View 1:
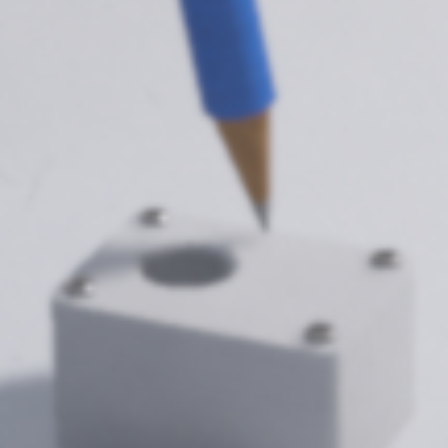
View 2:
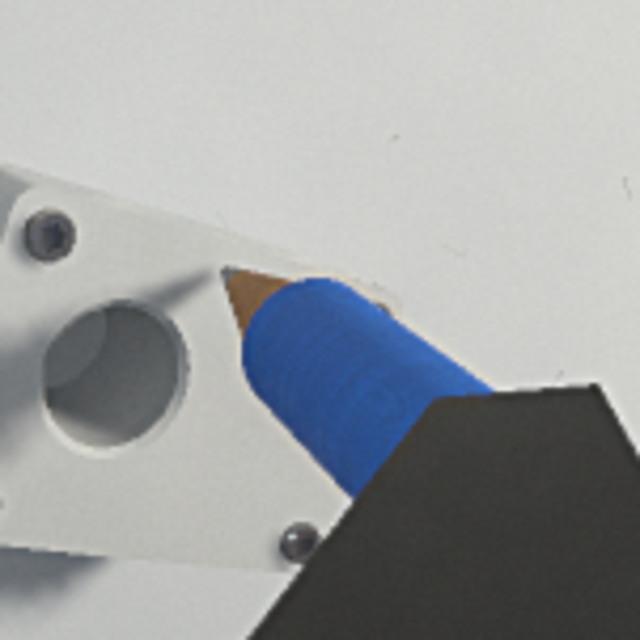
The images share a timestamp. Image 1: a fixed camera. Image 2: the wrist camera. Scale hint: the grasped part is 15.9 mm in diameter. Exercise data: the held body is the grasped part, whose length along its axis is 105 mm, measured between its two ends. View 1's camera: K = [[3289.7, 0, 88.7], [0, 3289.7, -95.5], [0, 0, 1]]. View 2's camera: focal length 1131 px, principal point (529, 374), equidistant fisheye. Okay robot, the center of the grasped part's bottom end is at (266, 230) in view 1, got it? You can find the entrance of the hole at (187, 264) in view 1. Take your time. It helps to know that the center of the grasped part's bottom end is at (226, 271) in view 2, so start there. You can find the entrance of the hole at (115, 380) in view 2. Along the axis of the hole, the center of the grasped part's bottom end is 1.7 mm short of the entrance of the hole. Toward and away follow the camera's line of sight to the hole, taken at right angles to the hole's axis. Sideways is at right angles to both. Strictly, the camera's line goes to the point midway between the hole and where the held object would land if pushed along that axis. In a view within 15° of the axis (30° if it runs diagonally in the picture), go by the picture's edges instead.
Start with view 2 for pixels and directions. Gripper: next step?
Tilt the grasped part's tail end 7.8° toward the top of the picture and 6.4° further from the camera, pivoting on its leading end. Move the grasped part 20 mm toward the bottom of the picture and 5 mm nearer to the camera. Then guide it straight in.
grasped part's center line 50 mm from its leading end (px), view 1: (220, 14)
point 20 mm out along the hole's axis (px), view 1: (185, 176)
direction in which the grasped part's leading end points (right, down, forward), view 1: [0.21, 0.91, 0.36]
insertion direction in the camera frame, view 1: [0.03, 0.94, 0.34]
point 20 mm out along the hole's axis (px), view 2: (181, 430)
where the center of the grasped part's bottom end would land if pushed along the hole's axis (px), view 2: (220, 269)
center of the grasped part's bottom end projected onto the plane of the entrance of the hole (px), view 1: (266, 237)
